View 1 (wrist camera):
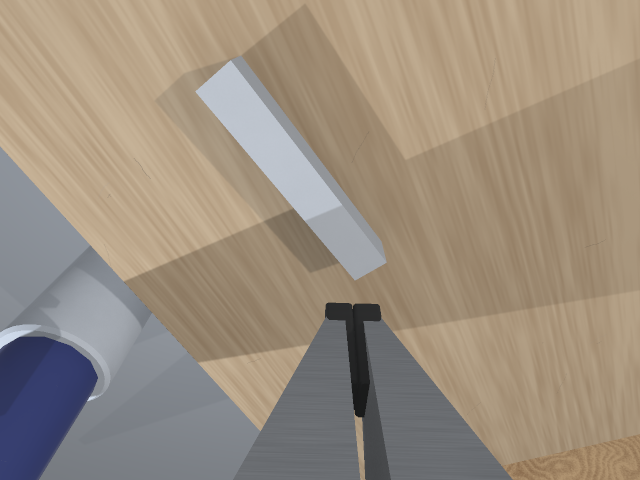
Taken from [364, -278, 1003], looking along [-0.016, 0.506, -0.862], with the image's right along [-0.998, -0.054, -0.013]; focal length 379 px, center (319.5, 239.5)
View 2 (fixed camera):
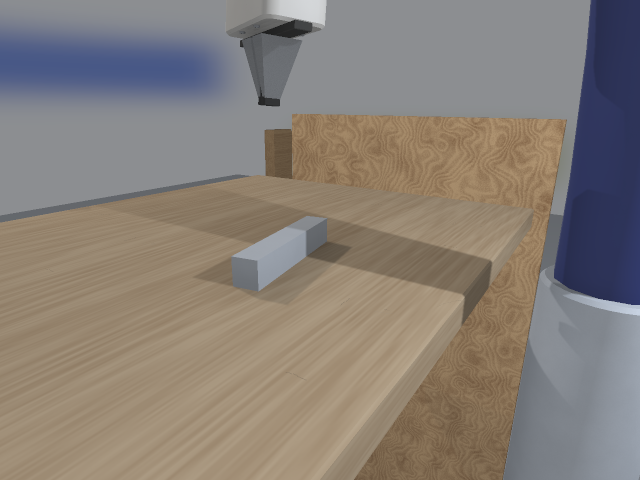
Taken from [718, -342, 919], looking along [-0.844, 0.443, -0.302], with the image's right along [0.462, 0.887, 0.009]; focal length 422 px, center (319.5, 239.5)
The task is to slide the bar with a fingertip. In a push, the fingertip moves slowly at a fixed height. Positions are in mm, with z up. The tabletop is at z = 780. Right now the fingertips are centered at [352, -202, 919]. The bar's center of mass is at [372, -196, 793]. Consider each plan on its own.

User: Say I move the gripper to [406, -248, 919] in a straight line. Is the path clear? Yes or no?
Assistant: Yes

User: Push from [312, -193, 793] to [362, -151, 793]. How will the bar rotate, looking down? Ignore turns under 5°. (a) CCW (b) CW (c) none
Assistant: b

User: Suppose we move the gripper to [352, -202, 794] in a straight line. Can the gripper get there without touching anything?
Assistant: No

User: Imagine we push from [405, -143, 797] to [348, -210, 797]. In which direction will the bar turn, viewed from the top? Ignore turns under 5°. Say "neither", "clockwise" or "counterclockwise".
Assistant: counterclockwise

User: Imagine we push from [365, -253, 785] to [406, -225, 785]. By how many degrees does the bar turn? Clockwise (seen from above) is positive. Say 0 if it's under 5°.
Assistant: -25

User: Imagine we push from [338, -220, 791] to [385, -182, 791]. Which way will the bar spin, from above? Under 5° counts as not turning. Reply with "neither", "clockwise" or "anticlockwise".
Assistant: clockwise

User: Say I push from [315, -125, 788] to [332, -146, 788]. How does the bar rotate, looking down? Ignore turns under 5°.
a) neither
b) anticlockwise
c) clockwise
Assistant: a

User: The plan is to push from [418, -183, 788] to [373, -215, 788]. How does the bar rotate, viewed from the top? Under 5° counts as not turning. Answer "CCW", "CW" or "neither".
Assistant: CW

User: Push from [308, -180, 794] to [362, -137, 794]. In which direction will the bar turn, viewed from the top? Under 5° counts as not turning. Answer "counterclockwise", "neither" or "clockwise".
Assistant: clockwise

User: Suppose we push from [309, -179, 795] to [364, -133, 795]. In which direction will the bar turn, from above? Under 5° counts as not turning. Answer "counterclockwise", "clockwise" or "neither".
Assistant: clockwise
